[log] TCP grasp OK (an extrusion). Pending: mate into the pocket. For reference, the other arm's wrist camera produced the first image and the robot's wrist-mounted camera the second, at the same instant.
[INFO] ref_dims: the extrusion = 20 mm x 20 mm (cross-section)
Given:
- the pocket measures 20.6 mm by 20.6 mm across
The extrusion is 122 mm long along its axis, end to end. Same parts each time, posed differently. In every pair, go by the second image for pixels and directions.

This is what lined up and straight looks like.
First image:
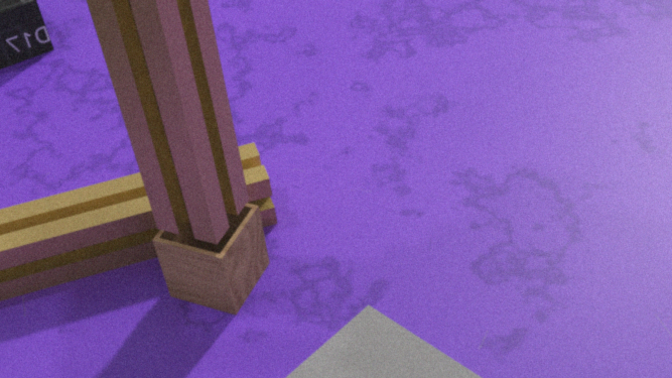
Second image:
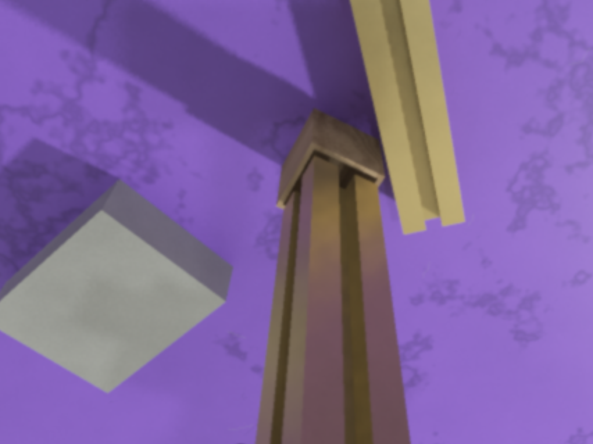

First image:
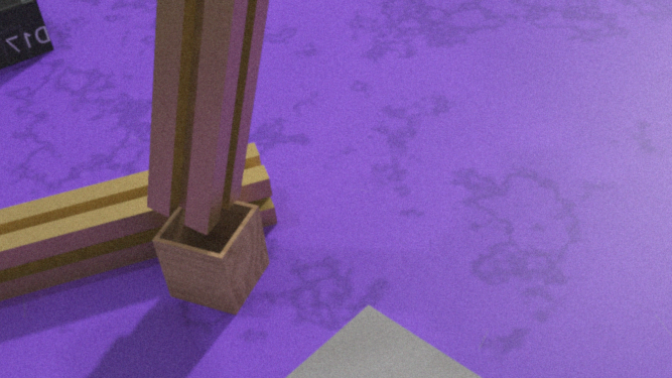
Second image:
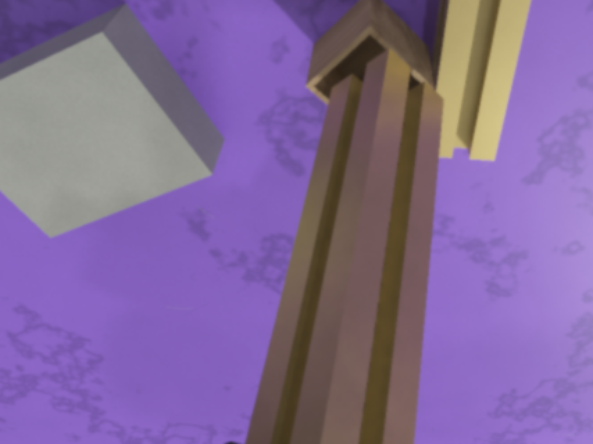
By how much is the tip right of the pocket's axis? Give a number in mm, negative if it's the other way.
+4.6
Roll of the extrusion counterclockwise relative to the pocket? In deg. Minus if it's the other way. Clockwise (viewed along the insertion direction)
-1
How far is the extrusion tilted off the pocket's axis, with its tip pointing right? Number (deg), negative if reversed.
+7
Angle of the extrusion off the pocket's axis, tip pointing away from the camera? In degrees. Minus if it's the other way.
-14
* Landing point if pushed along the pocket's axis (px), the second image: (387, 83)
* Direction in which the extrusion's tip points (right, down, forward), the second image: [0.10, -0.79, 0.60]

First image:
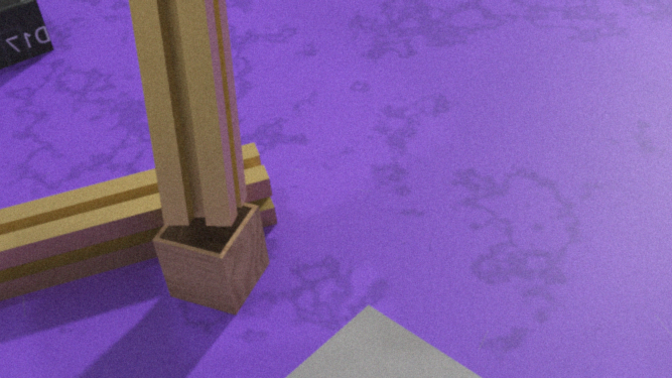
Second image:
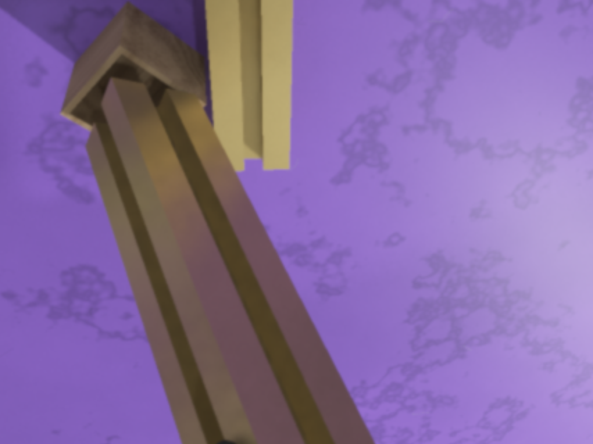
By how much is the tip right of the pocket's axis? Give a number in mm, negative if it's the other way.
+1.7
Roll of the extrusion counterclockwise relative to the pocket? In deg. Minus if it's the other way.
+17
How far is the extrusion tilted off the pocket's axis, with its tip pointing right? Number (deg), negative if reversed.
-17
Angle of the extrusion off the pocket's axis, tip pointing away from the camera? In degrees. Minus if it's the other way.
-3
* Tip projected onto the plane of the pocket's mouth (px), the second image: (142, 112)
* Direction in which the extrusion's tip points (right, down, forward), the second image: [-0.48, -0.68, 0.55]

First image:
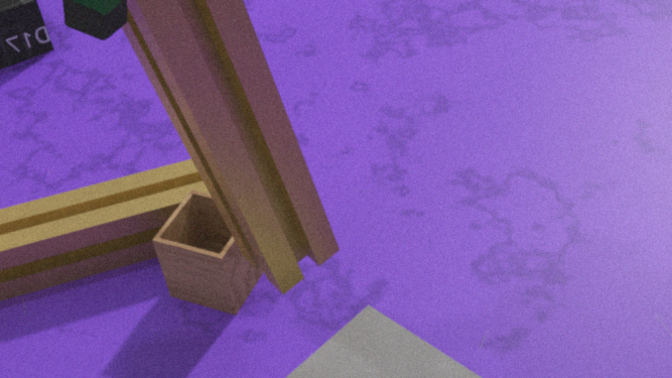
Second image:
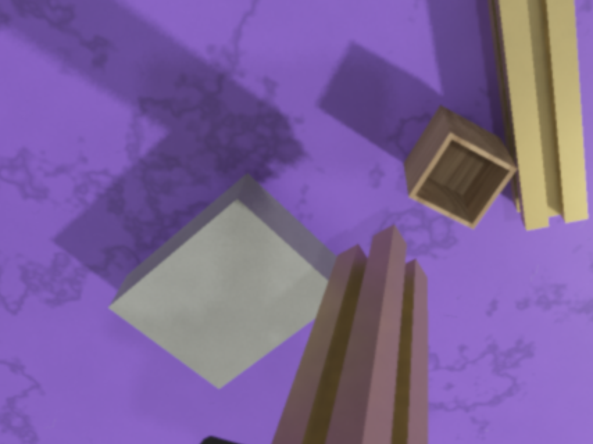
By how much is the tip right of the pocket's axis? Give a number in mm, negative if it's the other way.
-27.8
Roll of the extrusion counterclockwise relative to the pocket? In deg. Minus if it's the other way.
-29
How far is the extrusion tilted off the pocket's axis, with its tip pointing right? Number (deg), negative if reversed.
+4
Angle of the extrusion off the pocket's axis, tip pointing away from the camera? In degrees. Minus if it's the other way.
+10
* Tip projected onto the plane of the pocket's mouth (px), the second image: (382, 255)
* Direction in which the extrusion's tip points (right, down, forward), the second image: [0.04, -0.31, 0.95]

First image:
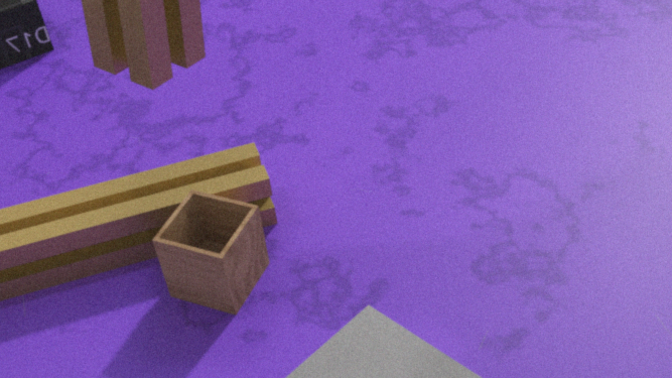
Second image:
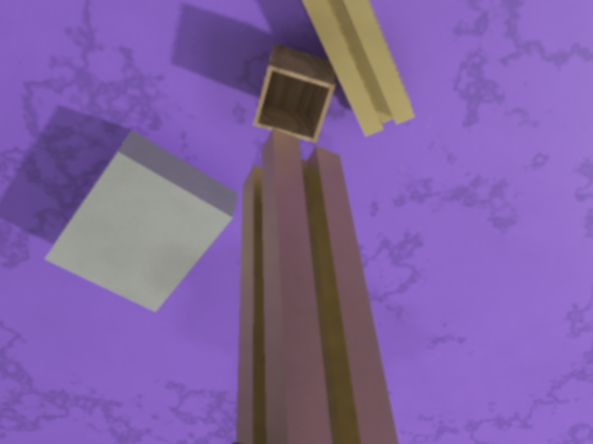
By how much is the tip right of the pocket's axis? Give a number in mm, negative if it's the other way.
+1.1
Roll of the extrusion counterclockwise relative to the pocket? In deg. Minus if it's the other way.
-10
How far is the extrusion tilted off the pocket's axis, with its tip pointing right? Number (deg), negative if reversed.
-5
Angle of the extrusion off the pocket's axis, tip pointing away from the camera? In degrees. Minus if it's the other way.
-4
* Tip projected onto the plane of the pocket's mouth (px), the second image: (297, 94)
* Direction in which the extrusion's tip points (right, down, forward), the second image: [-0.18, -0.59, 0.79]
